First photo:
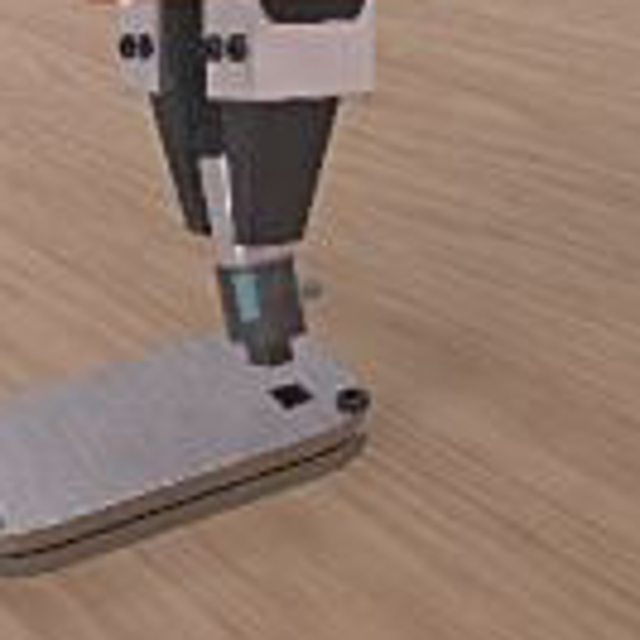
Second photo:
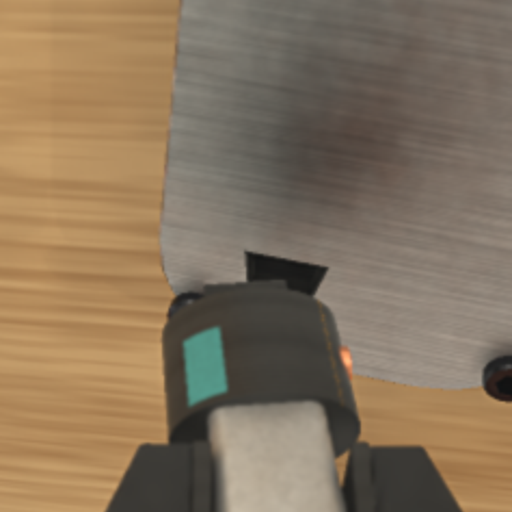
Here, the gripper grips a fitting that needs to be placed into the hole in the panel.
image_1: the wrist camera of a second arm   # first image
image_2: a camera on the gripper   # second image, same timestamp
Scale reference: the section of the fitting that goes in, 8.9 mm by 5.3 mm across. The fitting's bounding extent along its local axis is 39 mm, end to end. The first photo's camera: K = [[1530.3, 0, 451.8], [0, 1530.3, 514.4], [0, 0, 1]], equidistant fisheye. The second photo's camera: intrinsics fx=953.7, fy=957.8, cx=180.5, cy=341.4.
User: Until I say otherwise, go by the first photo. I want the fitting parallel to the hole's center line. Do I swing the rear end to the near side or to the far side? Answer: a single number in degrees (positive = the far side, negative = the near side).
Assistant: -15.0
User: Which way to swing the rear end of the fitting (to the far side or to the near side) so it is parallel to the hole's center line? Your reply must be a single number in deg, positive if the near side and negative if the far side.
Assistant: 15.0
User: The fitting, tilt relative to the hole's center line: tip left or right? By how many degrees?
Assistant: 2.9 deg right
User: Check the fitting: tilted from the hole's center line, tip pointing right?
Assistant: yes
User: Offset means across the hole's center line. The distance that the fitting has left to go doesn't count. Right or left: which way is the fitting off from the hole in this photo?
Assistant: It's off to the left.
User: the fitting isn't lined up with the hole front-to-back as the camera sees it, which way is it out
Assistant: forward, toward the camera
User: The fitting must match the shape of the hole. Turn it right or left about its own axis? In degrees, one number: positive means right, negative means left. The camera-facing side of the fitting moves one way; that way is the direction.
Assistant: -6.2
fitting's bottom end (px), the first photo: (272, 362)
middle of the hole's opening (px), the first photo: (291, 395)
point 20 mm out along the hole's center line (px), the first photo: (278, 298)
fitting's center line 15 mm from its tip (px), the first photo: (257, 282)
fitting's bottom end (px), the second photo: (243, 298)
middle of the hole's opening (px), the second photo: (282, 279)
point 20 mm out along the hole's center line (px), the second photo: (259, 397)
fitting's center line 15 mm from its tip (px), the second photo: (259, 404)
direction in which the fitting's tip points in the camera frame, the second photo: [-0.06, -0.72, 0.69]
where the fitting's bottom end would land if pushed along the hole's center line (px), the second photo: (255, 245)
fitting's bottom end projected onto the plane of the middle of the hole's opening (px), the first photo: (279, 410)
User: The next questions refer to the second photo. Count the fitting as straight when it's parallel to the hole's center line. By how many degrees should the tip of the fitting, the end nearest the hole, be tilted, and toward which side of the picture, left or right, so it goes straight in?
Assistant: 15.1° to the right
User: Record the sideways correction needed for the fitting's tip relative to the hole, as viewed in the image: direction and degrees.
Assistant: Right, 15.1°
